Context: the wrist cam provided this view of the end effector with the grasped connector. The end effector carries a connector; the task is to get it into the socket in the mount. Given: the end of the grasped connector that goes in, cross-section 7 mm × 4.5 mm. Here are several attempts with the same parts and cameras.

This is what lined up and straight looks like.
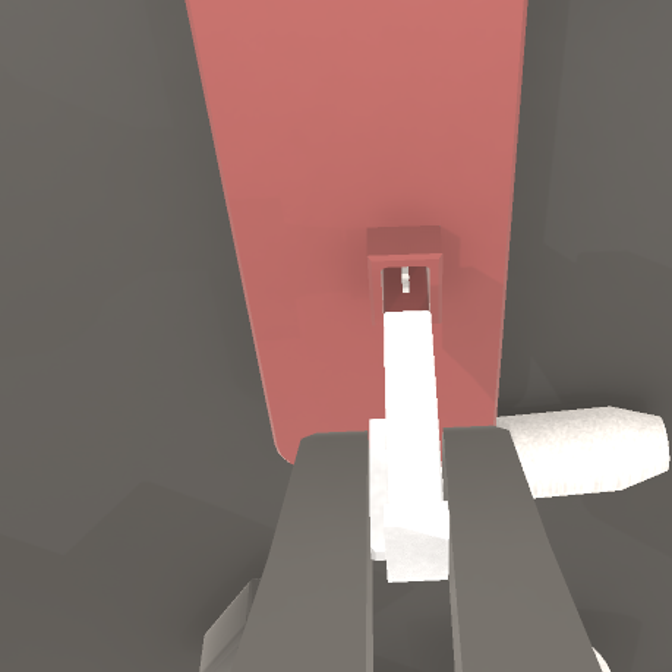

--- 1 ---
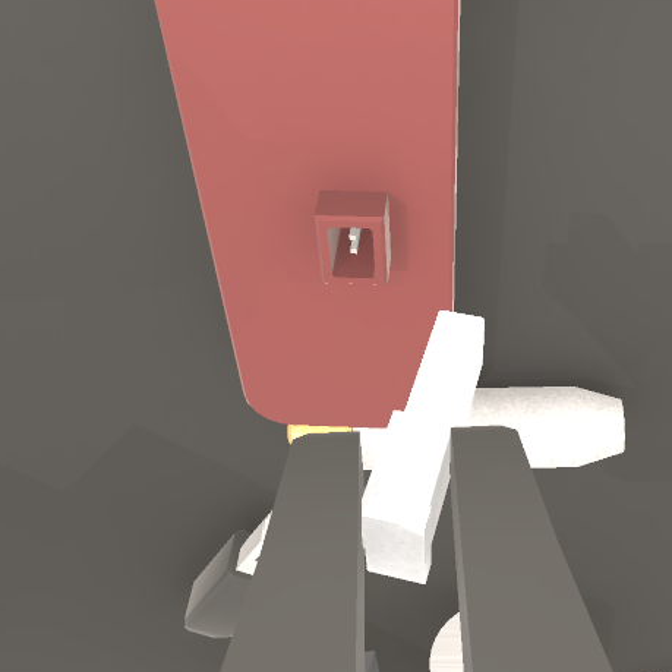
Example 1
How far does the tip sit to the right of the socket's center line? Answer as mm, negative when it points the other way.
12.2

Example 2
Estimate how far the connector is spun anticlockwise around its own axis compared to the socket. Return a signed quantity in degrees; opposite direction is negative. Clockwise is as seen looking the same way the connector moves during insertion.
0

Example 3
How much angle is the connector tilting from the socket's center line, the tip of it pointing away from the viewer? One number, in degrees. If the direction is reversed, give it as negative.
-1

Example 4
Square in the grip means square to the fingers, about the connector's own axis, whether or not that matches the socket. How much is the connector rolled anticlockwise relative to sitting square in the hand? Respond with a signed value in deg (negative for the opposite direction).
0

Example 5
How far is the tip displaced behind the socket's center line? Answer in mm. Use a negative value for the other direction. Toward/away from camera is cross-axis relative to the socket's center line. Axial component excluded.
-2.9
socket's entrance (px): [351, 253]
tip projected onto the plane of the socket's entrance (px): [464, 244]

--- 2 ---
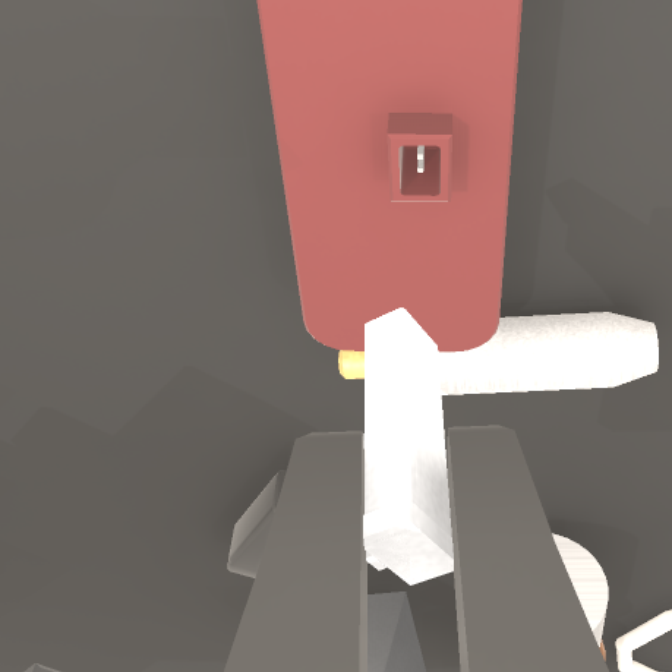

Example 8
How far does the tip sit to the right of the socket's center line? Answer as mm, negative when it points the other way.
-1.2

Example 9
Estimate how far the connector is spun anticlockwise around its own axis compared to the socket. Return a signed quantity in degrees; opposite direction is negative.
30

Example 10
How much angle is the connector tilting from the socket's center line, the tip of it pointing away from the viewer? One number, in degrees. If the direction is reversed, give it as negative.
1

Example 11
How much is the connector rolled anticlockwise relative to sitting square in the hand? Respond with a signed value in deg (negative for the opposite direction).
30

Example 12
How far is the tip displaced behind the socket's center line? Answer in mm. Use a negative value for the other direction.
-0.1
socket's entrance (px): [420, 171]
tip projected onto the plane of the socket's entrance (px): [409, 170]

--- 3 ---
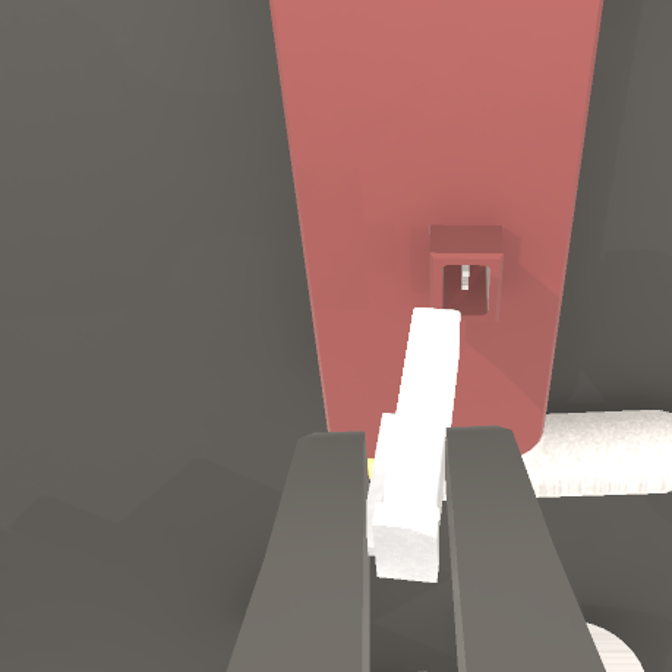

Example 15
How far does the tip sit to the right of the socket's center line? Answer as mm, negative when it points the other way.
-2.9

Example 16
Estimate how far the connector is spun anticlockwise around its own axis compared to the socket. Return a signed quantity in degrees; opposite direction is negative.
0

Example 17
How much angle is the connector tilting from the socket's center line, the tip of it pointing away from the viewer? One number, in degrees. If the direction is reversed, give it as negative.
-1

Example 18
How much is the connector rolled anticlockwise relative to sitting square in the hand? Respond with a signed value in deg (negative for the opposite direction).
0

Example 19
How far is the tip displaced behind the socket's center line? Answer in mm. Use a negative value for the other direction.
-2.0
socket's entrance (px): [465, 290]
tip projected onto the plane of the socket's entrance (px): [437, 277]
